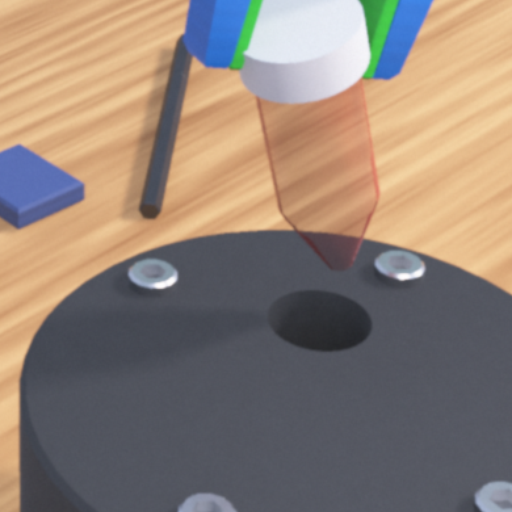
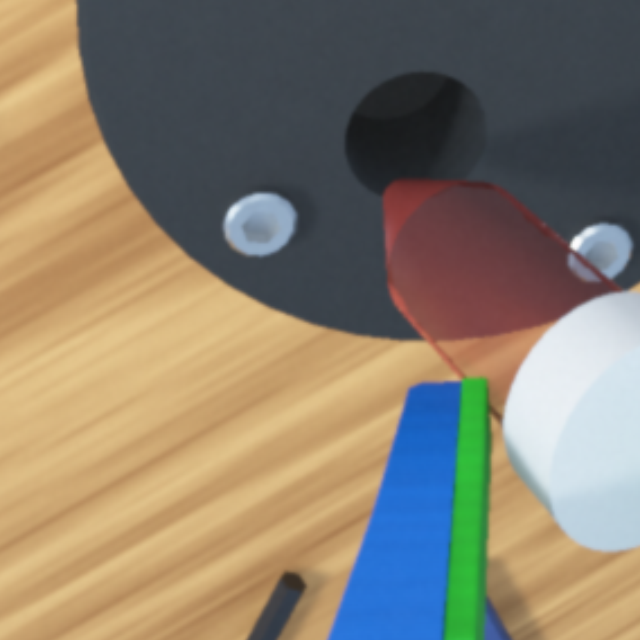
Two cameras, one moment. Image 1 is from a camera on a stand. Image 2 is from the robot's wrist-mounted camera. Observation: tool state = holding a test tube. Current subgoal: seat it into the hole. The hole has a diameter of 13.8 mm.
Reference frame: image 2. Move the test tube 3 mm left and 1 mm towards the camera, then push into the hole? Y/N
No. That move goes the wrong way. Swing the test tube's tail end 16 deg left, pivoting on its tip. Move the test tube 3 mm right and 1 mm towards the camera. Then slide it straight in.
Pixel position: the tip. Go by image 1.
[340, 262]
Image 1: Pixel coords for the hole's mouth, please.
[319, 320]
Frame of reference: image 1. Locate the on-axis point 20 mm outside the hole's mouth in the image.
[333, 192]
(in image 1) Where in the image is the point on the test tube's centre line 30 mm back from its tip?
[307, 84]
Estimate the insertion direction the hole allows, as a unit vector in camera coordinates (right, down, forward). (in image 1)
[0.02, 0.86, 0.51]
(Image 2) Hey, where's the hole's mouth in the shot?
[416, 137]
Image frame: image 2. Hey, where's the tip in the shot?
[399, 195]
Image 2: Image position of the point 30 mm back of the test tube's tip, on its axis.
[575, 369]
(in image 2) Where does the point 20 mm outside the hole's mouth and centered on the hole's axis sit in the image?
[459, 253]
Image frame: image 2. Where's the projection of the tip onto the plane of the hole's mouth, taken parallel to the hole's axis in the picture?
[386, 154]
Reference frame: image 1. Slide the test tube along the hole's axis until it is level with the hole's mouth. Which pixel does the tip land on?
[334, 310]
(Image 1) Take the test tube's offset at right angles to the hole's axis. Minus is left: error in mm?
2 mm
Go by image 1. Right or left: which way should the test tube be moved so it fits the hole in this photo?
left
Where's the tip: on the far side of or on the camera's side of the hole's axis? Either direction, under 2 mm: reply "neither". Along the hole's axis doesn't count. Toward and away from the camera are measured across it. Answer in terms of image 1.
far side
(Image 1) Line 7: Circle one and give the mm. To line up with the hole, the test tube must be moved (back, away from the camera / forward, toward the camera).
Forward, toward the camera, 3 mm
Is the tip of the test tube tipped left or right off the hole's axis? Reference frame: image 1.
right
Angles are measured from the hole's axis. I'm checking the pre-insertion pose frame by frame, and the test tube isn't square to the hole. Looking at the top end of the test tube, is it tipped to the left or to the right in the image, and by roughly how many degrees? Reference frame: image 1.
To the left, about 12°
